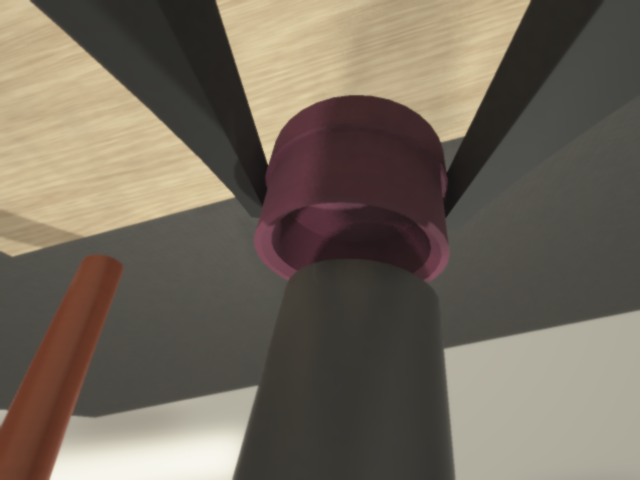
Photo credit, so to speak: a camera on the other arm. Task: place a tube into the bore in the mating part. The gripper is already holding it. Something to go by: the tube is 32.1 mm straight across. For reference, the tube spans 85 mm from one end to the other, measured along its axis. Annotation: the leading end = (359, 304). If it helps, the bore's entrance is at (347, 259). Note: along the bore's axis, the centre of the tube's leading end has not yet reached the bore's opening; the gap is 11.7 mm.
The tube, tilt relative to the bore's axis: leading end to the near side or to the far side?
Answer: Far side
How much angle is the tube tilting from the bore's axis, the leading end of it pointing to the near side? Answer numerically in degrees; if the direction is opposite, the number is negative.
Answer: -7.3
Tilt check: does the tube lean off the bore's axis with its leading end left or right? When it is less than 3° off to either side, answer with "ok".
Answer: ok
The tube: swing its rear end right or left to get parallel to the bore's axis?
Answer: Right
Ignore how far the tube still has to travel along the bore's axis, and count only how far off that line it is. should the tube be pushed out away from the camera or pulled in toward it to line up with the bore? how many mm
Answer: pushed out away from the camera, 1.7 mm
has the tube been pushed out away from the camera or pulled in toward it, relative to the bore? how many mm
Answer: pulled in toward the camera, 1.7 mm
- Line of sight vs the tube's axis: 61.6°
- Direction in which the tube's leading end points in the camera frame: [0.17, -0.76, 0.63]
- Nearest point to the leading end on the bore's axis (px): (343, 305)
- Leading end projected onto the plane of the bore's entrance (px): (361, 256)
